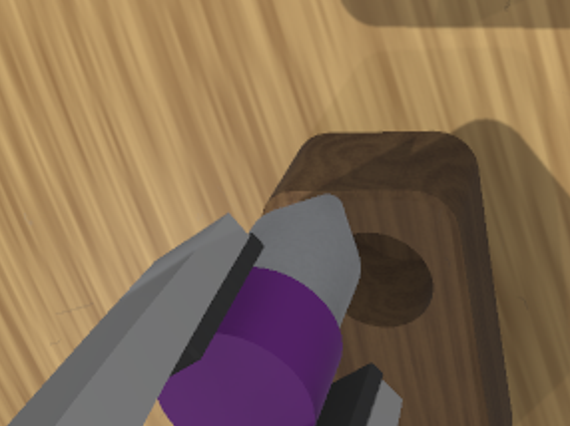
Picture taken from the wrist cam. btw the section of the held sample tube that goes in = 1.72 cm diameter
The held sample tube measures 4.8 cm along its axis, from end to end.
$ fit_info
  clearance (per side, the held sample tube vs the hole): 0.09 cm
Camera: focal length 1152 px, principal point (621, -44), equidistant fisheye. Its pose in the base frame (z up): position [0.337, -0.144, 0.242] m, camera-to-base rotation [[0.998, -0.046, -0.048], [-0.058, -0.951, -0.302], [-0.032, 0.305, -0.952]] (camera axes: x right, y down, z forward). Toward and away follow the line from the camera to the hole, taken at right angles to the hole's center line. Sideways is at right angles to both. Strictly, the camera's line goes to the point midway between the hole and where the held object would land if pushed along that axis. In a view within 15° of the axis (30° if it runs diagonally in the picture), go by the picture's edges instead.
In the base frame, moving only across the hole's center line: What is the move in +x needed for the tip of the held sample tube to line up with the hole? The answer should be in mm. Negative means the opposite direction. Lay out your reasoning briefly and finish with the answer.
Move right ≈ 11.8 mm, along [0.87, -0.49, 0.00]
Move away from the camera ≈ 12.9 mm, along [-0.49, -0.87, 0.00]
x: 11.8 × 0.87 + 12.9 × -0.49 = 3.9 mm
=> 3.9
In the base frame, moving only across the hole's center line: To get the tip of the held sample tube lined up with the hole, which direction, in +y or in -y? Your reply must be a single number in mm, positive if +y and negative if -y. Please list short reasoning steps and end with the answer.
Move right ≈ 11.8 mm, along [0.87, -0.49, 0.00]
Move away from the camera ≈ 12.9 mm, along [-0.49, -0.87, 0.00]
y: 11.8 × -0.49 + 12.9 × -0.87 = -17.0 mm
=> -17.0
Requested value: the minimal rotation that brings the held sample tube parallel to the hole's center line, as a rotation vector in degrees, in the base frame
[0, 0, 0]
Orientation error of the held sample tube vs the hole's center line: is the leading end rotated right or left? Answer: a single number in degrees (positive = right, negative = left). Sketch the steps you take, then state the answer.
Leading end at (329, 206)
30 mm back along its center line: (274, 316)
If it were straight, that would be at (273, 316)
The difference has a component of 0.6 px right
At about 7.52 px/mm, that's 0.6 / 7.52 = 0.1 mm
Its rear end leans asin(0.1 / 30) = 0° that way
=> 0
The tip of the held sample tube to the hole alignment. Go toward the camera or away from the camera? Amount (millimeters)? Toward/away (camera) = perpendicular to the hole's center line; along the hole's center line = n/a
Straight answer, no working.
away, 12.9 mm
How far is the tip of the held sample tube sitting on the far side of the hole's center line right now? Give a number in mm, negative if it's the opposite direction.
-12.9
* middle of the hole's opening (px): (376, 281)
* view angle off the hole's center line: 37°
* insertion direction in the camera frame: [0.03, -0.30, 0.95]
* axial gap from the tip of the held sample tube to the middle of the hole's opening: 4.6 mm
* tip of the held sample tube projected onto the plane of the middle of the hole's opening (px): (336, 191)
